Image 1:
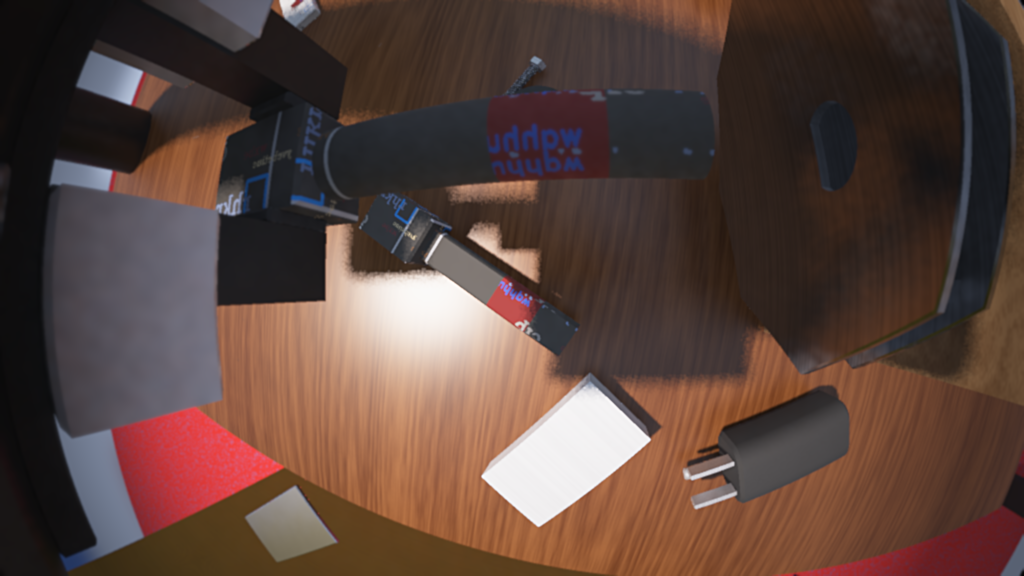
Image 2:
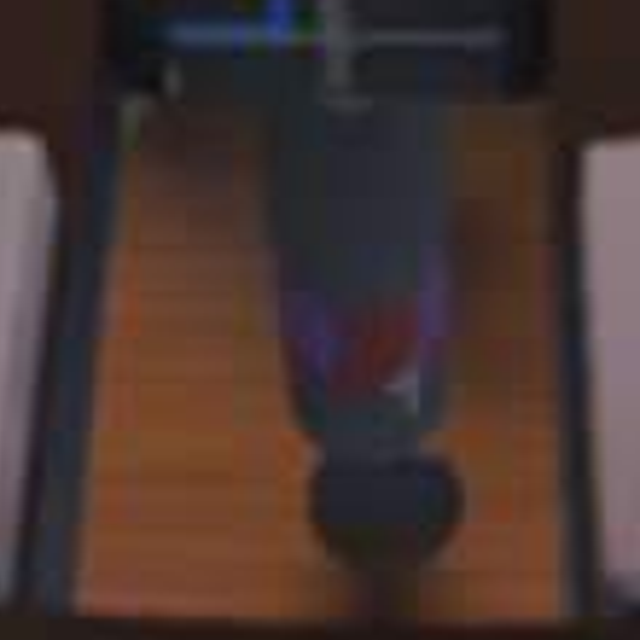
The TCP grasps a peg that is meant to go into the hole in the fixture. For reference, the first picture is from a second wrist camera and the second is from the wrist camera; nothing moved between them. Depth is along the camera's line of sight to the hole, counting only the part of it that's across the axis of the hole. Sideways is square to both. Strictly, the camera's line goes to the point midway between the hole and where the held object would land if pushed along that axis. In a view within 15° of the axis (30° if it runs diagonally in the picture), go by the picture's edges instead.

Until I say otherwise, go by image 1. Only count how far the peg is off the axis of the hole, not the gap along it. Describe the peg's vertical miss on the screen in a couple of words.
Too far down
